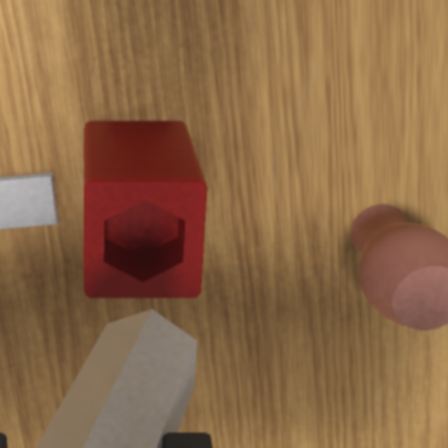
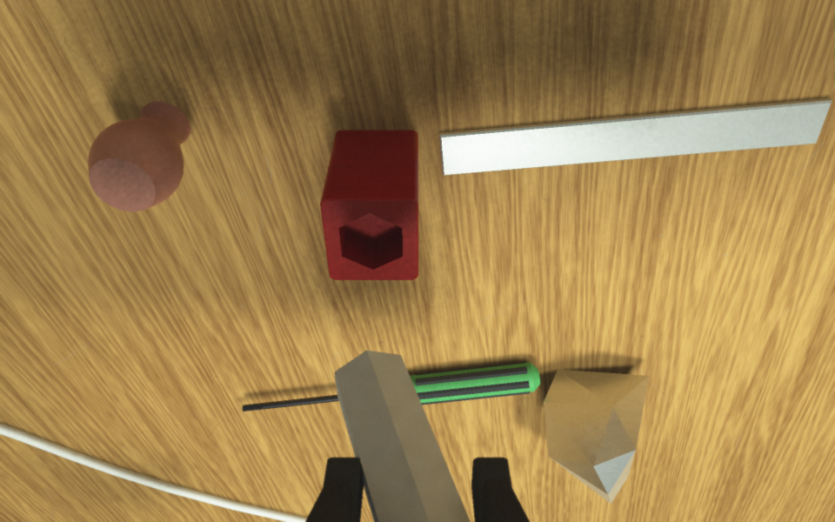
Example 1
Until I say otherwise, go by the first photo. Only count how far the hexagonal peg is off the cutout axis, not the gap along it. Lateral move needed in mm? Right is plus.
1.3 mm
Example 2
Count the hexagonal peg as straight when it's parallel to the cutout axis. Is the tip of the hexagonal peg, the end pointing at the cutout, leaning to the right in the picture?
Yes
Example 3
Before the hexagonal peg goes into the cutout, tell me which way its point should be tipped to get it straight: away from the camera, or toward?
Toward
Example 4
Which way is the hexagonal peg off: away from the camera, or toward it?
toward
